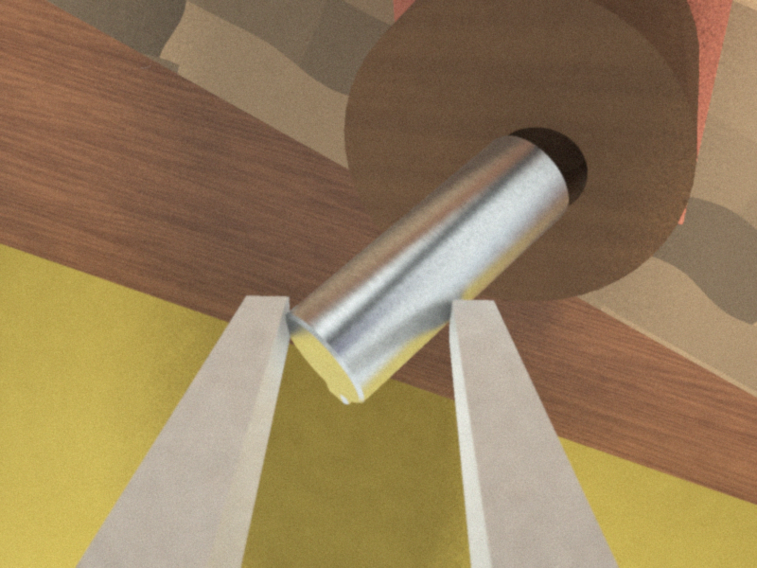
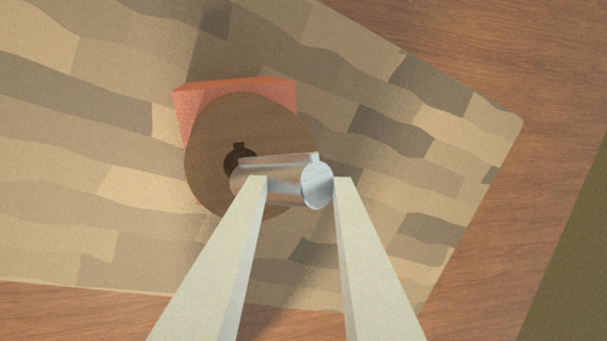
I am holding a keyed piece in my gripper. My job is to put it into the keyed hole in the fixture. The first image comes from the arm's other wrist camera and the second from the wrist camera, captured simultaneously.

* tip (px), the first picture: [528, 177]
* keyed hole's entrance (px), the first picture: [537, 172]
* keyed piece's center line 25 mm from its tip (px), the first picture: [434, 260]
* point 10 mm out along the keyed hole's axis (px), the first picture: [527, 198]
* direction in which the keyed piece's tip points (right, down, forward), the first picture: [0.71, -0.62, 0.33]
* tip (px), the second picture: [245, 182]
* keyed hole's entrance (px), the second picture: [242, 165]
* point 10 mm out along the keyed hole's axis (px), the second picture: [244, 171]
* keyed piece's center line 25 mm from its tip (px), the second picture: [276, 183]
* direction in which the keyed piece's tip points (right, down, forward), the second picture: [-0.68, 0.01, 0.73]
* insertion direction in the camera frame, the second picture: [-0.29, -0.32, 0.90]
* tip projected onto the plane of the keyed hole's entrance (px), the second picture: [243, 174]
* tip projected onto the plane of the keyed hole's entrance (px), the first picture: [539, 148]
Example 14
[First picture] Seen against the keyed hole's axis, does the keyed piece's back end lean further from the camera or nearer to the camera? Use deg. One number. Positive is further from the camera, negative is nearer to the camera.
21
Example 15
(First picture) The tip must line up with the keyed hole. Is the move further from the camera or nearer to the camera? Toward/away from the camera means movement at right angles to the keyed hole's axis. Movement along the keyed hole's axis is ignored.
further
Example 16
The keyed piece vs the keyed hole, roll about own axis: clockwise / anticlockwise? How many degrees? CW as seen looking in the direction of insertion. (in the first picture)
3 degrees clockwise
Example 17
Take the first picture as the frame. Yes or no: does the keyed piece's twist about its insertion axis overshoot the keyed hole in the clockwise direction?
Yes
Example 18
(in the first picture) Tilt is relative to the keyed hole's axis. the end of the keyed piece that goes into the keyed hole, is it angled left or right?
right
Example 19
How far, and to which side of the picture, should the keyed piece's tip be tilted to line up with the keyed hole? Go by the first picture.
24° to the left
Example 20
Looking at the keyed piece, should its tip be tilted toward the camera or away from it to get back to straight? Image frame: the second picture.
toward
